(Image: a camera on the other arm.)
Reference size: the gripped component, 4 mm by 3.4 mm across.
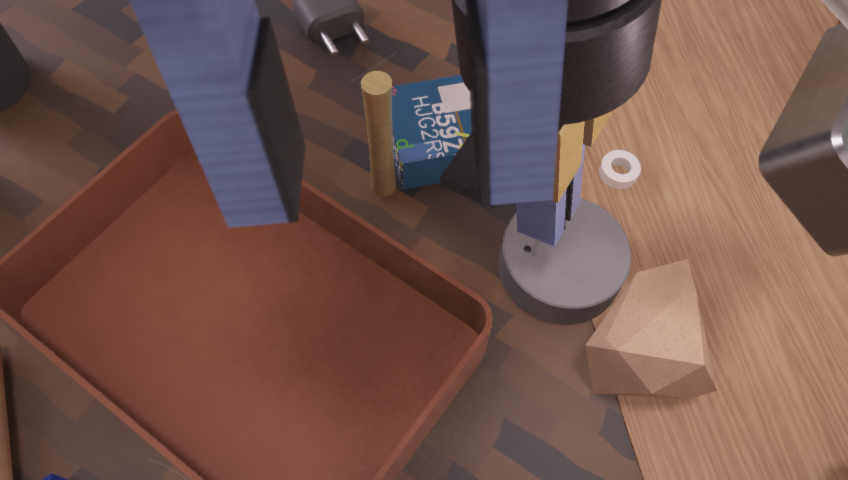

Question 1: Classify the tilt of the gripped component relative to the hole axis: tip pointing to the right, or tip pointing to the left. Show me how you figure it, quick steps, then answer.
Tip at (534, 252)
10 mm back along its center line: (538, 243)
If it were straight, that would be at (537, 242)
The difference has a component of 1.8 px to the right
At about 2.24 px/mm, that's 1.8 / 2.24 = 0.8 mm
Its top leans asin(0.8 / 10) = 5° that way, so its tip points to the left
Final answer: Left
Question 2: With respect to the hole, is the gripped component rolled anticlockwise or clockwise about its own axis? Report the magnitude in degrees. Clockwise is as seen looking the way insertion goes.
Hard to tell from this view: probably between 4 degrees clockwise and 28 degrees anticlockwise. I'd look again from closer, or from another side.
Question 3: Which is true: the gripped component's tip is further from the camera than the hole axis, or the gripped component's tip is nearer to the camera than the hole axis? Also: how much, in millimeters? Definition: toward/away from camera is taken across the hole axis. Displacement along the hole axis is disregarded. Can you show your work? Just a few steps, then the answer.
Tip at (534, 252), hole at (527, 249)
Gap along the axis ≈ 1.7 mm
Pushed straight in, it lands at (533, 254)
Its miss has a component of 3.3 px nearer to the camera
Scale that way ≈ 1.88 px/mm
Offset = 3.3 / 1.88 = 1.8 mm
Final answer: Nearer, 1.8 mm
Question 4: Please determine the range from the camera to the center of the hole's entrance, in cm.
34.4 cm
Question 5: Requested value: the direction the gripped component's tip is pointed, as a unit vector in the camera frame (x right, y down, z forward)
[-0.08, 0.42, 0.90]
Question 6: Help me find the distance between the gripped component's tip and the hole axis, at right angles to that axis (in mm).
3.9 mm
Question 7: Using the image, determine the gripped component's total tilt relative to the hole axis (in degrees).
5 degrees
